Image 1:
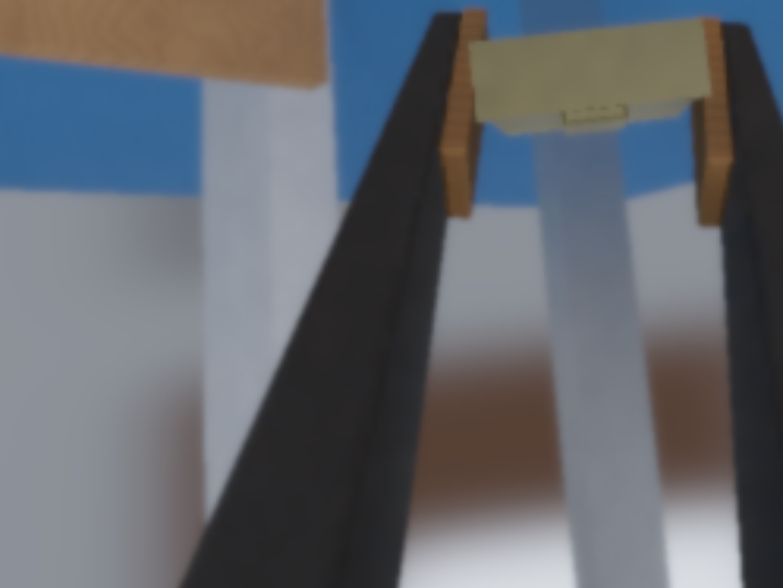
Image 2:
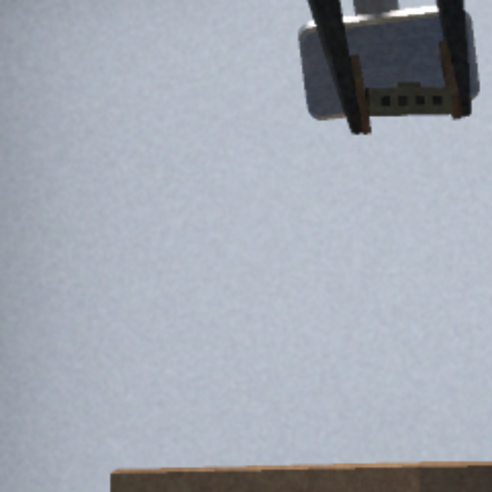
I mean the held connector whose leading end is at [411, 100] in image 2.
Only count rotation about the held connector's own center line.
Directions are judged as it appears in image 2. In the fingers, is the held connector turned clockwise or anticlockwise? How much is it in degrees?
Clockwise, 8.4 deg
